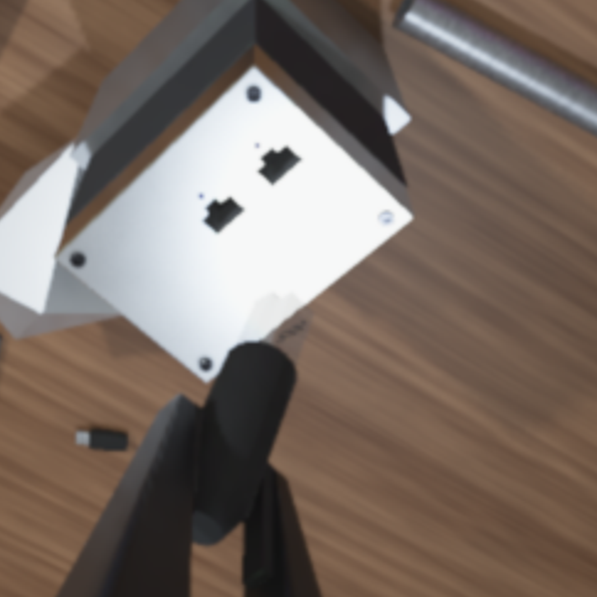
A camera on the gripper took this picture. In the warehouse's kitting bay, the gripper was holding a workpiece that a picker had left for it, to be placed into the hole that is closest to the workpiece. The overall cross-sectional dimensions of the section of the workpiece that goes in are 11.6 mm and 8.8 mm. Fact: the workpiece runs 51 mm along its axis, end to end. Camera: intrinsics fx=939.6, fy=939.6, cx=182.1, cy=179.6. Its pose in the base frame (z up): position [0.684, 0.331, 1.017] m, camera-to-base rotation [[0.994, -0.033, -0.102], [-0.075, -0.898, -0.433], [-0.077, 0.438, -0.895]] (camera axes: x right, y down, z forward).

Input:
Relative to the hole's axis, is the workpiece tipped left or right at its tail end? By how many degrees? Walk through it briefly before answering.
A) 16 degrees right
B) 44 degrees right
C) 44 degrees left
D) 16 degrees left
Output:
Tip at [282, 313]
50 mm back along its center line: [199, 521]
If it were straight, that would be at [288, 501]
The difference has a component of 92.2 px left
At about 6.49 px/mm, that's 92.2 / 6.49 = 14.2 mm
Its tail end leans asin(14.2 / 50) = 16° that way, so its tip points right
Answer: D
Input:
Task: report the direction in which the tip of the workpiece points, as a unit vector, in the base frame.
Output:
[0.28, 0.14, -0.95]
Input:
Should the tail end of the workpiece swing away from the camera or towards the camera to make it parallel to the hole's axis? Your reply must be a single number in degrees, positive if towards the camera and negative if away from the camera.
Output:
8
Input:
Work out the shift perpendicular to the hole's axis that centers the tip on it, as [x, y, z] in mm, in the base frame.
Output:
[0.4, -2.2, 0.0]
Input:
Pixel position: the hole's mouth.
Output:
[279, 165]
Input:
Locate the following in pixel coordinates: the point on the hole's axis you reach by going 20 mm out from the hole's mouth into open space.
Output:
[280, 199]
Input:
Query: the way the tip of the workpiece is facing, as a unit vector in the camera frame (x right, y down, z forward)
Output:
[0.35, -0.55, 0.76]
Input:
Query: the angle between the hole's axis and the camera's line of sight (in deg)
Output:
25
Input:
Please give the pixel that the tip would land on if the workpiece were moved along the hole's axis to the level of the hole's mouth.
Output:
[277, 158]
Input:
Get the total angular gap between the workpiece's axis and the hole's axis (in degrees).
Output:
18
